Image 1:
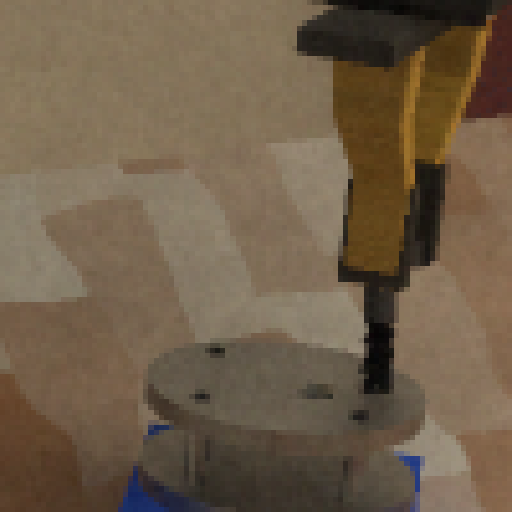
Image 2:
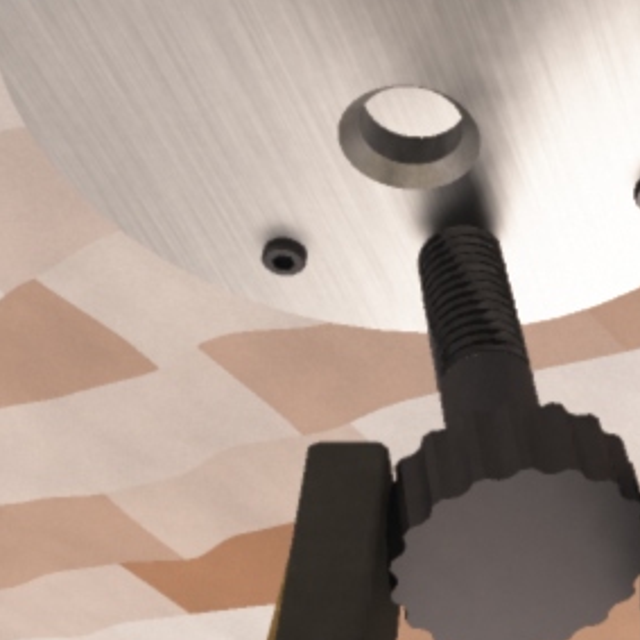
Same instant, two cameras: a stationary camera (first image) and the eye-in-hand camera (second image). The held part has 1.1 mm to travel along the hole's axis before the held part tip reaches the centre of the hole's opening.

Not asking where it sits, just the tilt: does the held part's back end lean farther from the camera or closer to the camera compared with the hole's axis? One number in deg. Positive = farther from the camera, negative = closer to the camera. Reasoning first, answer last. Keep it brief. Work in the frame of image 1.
If it were straight, the held part would be seen about 71° from end-on
It's seen about 85° from end-on
Its back end leans 85 - 71 = 14° farther from the camera, so its leading end points closer to the camera
=> 14

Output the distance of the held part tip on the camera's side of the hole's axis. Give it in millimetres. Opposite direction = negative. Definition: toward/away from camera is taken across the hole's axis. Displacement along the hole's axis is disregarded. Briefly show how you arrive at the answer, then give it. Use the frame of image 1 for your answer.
Image 1: leading end at (377, 393), hole at (317, 391)
Image 2: leading end at (459, 257), hole at (409, 139)
Let g be the gap along the axis, d the offset away from image 1's camera, and s the offset to the right in image 1
s ≈ 14.0 mm
In image 1 it looks 0.9 mm out along the axis: 0.95 g + 0.32 d = 0.9
In image 2 it looks 5.9 mm across the axis (right is positive): 0.91 d + 0.43 s = 5.9
Solving: g = 1.0 mm, d = -0.1 mm
=> 0.1

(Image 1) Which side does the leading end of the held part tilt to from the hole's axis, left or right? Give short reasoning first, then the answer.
Leading end at (377, 393)
20 mm back along its center line: (380, 308)
If it were straight, that would be at (387, 312)
The difference has a component of 8.0 px left
At about 4.33 px/mm, that's 8.0 / 4.33 = 1.8 mm
Its back end leans asin(1.8 / 20) = 5° that way, so its leading end points right
=> Right

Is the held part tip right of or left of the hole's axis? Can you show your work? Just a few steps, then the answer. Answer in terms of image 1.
Leading end at (377, 393), hole at (317, 391)
Gap along the axis ≈ 1.1 mm
Pushed straight in, it lands at (377, 398)
Its miss has a component of 60.1 px right
Scale that way ≈ 4.29 px/mm
Offset = 60.1 / 4.29 = 14.0 mm
=> Right
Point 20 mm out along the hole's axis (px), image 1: (326, 309)
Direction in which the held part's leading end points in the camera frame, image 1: [-0.01, 0.99, 0.15]
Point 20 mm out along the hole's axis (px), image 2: (384, 319)
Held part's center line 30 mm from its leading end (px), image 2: (510, 503)
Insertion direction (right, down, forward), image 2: [0.00, -0.67, 0.74]
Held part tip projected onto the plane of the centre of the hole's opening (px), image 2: (460, 248)
